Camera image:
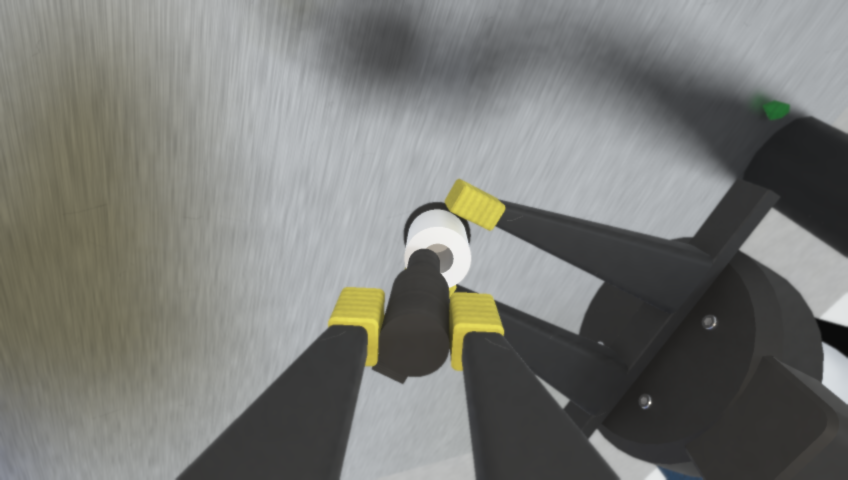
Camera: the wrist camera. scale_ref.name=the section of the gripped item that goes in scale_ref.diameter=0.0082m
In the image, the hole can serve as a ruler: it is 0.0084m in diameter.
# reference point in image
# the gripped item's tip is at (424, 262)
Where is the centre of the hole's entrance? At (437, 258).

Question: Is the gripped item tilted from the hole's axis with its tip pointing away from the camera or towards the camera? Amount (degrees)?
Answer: 1.3° towards

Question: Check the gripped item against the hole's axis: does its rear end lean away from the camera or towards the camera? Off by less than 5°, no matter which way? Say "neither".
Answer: neither
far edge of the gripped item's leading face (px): (424, 276)
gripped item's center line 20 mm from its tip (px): (420, 296)
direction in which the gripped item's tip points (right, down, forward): [0.05, -0.32, 0.95]
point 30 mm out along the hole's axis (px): (439, 308)
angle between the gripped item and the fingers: 2.8°
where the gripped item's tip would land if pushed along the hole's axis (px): (424, 259)
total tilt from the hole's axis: 2.2°
